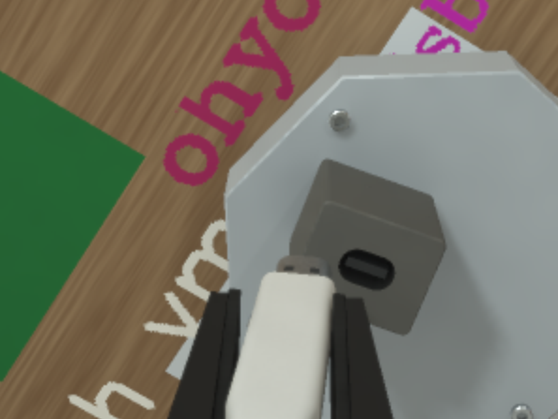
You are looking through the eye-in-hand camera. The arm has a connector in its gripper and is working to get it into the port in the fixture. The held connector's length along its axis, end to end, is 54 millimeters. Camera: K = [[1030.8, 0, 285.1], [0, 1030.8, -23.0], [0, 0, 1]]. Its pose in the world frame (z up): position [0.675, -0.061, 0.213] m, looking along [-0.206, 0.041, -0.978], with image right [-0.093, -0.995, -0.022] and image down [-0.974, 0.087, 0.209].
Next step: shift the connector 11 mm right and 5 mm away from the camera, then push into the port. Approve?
No. Tilt the connector's back end 5° right and 3° away from the camera, pivoting on its tip. Turn it 18° clockwise, as seen from its back end. Then make that move, and slide it straight in.

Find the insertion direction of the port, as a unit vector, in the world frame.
[0.00, 0.00, -1.00]

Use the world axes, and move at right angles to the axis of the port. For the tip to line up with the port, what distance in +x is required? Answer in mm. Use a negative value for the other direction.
-5

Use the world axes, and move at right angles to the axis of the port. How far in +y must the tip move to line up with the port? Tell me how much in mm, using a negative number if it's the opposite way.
-11

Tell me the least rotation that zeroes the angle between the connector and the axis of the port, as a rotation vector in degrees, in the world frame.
[5, -3, 0]

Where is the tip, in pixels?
(304, 272)

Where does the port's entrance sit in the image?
(366, 269)

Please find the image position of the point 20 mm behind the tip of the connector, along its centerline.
(292, 328)

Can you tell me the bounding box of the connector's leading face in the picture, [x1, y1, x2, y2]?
[276, 254, 332, 289]

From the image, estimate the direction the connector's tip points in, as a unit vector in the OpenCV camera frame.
[0.11, -0.17, 0.98]

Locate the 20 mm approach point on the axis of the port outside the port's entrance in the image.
(373, 327)

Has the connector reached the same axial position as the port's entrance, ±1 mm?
No

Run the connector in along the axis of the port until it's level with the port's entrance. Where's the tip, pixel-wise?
(304, 247)
